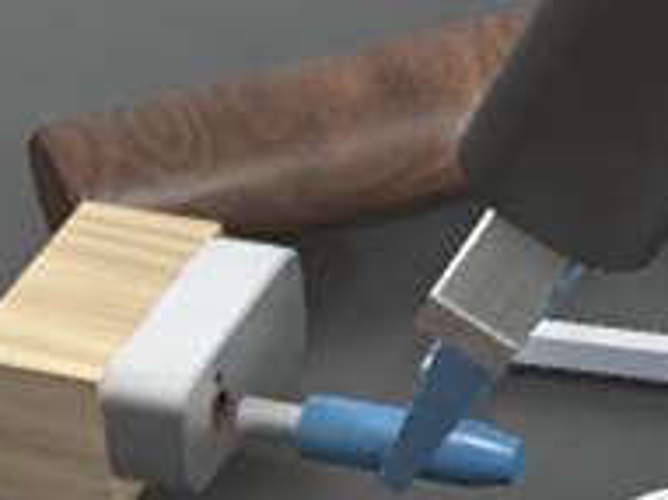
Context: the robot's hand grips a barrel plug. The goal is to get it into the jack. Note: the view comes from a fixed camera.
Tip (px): (239, 414)
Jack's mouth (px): (220, 410)
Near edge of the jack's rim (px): (212, 409)
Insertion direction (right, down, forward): [-0.96, -0.15, 0.24]
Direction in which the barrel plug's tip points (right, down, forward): [-0.96, -0.15, 0.24]
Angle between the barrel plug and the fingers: 61°
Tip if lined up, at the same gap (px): (230, 412)
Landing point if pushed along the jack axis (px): (229, 412)

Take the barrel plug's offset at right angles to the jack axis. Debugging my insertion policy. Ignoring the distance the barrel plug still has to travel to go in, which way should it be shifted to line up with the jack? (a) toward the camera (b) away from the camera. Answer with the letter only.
a

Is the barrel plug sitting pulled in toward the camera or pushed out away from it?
Pushed out away from the camera, 3 mm.

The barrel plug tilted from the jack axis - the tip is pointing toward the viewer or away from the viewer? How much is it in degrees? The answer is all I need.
0°
